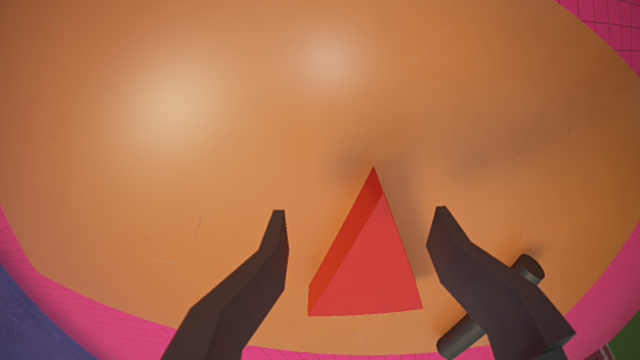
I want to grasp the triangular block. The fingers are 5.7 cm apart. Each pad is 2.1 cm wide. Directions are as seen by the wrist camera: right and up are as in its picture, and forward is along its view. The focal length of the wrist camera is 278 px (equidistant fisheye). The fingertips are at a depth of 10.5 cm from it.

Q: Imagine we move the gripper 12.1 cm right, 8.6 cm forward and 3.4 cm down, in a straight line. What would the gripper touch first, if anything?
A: The triangular block

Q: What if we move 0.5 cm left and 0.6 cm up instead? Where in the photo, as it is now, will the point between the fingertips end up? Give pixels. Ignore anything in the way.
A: [348, 215]

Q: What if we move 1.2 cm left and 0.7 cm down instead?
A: [330, 247]

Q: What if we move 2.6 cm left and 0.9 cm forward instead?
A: [295, 226]

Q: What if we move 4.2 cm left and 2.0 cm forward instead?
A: [264, 222]
